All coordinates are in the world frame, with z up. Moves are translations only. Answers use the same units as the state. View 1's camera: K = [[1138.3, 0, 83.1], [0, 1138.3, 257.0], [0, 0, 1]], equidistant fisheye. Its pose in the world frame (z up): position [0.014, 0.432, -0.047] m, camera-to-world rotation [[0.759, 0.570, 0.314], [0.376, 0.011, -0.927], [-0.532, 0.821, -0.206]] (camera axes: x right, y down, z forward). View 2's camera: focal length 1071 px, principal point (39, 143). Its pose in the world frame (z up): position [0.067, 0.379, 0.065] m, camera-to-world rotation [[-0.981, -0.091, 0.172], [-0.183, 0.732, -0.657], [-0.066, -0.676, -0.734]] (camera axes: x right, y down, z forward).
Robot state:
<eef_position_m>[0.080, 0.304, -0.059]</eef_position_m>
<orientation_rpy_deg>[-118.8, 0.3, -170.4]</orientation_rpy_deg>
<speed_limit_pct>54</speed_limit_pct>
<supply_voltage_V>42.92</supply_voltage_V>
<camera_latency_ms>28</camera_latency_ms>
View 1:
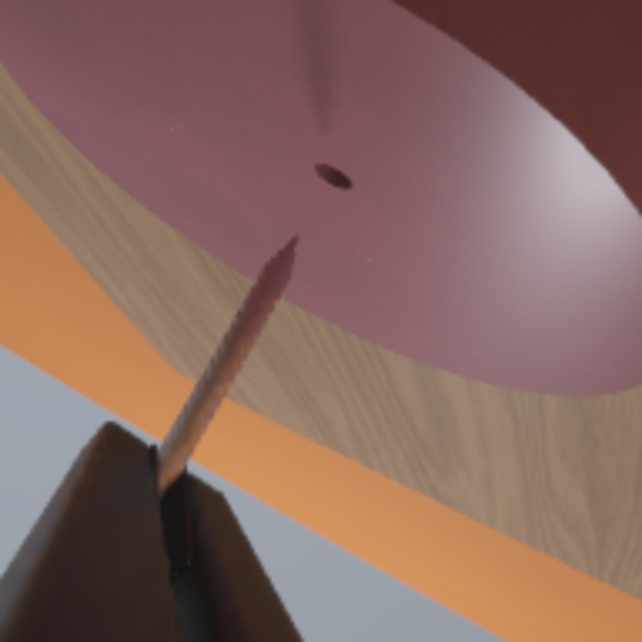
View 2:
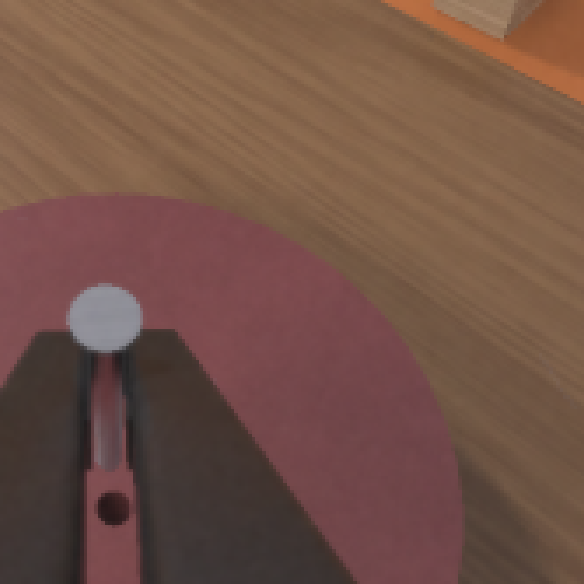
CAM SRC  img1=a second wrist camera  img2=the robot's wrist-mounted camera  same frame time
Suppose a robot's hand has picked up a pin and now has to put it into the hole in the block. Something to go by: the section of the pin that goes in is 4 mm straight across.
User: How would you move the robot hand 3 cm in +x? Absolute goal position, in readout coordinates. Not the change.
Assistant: [0.110, 0.304, -0.059]

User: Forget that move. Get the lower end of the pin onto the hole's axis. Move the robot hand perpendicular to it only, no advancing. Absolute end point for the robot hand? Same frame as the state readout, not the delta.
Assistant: [0.079, 0.306, -0.059]

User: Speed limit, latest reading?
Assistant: 54%
